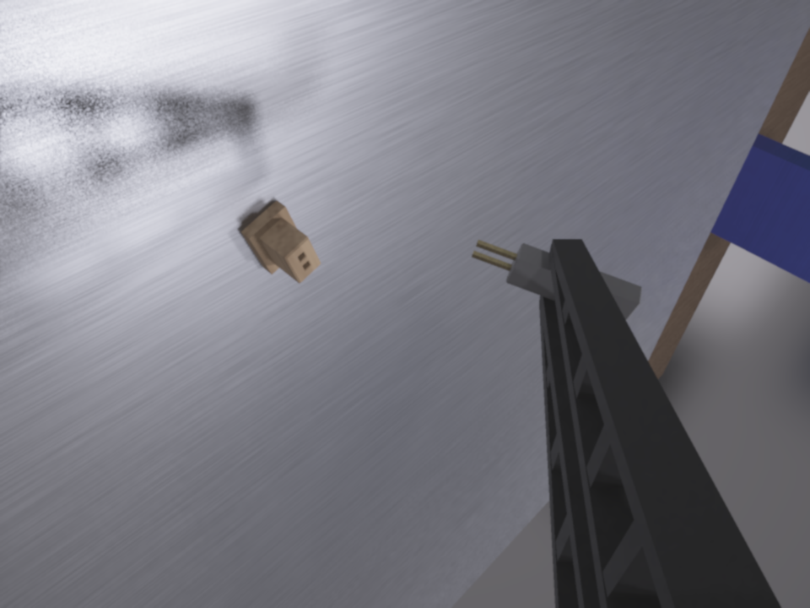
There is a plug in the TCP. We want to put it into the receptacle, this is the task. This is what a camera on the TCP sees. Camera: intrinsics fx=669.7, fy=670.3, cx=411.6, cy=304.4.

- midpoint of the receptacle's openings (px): (304, 261)
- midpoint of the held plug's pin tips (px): (474, 248)
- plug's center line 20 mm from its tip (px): (567, 282)
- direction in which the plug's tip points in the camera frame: [-0.94, -0.35, 0.03]
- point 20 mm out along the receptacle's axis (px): (365, 307)
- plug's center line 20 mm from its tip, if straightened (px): (555, 299)
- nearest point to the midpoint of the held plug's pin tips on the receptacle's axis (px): (409, 341)
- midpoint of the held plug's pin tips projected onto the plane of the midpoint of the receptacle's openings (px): (363, 177)
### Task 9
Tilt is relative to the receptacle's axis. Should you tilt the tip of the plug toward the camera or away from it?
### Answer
away
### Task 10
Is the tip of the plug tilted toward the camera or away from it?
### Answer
toward
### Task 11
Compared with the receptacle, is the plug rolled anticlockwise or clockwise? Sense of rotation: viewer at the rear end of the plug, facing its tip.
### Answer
clockwise
